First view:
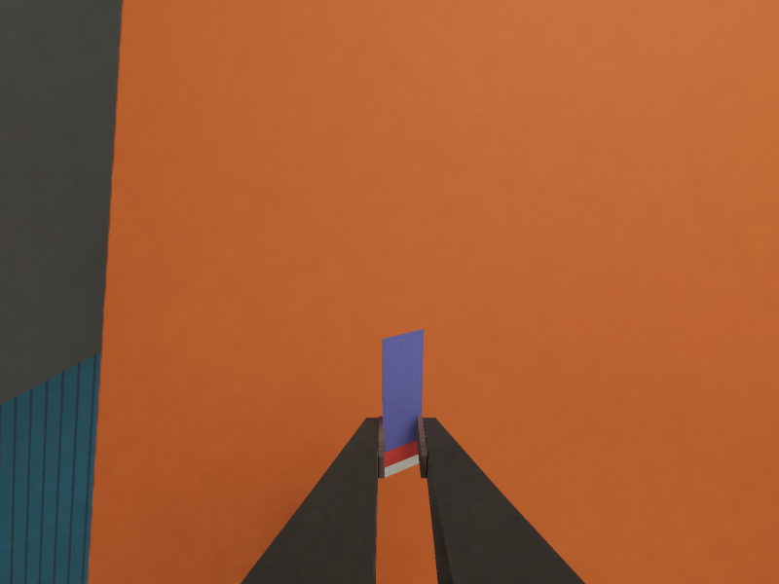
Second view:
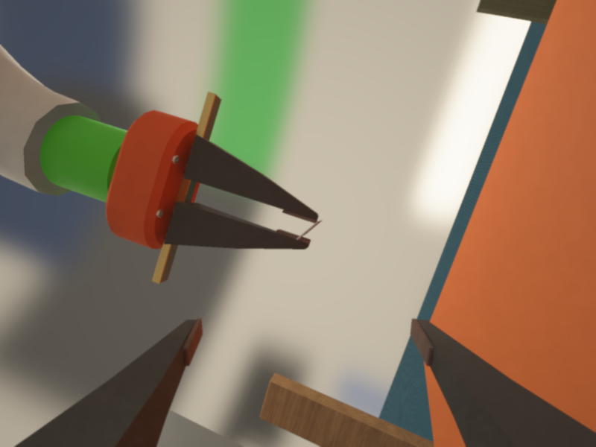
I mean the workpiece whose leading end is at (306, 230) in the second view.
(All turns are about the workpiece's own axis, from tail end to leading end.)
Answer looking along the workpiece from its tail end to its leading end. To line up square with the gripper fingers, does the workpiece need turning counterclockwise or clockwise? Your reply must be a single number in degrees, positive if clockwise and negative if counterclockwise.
32
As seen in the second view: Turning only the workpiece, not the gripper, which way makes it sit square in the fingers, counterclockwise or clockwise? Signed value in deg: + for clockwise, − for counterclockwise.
-32
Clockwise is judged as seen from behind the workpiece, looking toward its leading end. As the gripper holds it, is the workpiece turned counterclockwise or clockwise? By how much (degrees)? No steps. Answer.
Counterclockwise, 32°
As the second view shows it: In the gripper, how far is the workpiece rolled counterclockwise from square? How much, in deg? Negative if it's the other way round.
-32
